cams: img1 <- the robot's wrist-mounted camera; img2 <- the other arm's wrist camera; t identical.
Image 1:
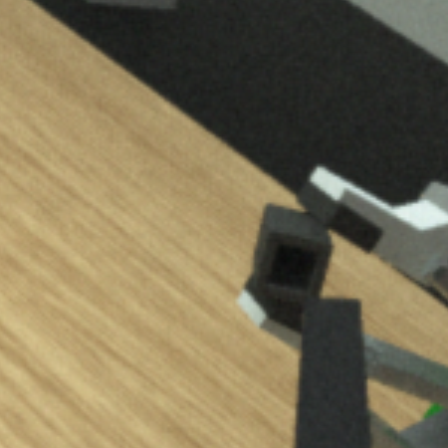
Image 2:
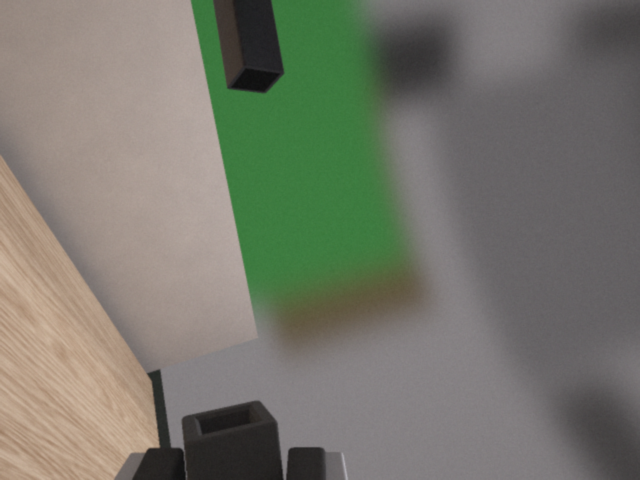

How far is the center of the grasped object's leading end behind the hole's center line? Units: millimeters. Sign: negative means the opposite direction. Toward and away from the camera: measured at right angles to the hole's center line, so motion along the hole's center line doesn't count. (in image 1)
-12.6
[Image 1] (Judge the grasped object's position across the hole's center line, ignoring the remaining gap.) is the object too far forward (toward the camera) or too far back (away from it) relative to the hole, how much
too far forward, 12.6 mm
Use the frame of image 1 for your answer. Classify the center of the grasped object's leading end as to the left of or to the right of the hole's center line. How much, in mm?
5.2 mm right
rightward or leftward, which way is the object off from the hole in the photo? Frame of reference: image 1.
rightward
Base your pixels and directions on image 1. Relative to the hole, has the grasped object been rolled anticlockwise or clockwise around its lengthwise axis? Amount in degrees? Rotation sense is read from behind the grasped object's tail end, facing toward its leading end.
14° anticlockwise
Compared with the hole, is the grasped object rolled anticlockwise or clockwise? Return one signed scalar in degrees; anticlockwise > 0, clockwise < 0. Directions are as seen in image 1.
14
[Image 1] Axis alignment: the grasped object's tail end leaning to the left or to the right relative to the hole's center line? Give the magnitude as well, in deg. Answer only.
5° left
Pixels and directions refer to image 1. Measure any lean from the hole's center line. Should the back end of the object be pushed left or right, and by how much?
Right, 5°
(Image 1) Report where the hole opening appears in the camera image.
(293, 269)
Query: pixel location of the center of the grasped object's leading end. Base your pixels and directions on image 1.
(331, 325)
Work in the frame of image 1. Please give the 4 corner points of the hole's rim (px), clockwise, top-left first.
(278, 244), (319, 253), (308, 293), (268, 284)
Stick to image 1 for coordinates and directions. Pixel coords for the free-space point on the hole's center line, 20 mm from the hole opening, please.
(298, 297)
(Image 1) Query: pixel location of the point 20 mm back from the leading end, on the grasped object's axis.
(331, 375)
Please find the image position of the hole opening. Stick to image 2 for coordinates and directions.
(227, 418)
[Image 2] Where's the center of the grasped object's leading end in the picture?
(255, 80)
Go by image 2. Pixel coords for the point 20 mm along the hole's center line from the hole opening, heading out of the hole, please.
(216, 318)
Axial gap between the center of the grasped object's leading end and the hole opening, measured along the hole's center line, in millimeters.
70.4 mm
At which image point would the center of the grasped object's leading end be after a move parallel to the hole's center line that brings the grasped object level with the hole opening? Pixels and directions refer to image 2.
(290, 402)
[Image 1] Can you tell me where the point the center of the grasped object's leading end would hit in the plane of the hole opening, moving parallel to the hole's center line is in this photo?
(303, 214)
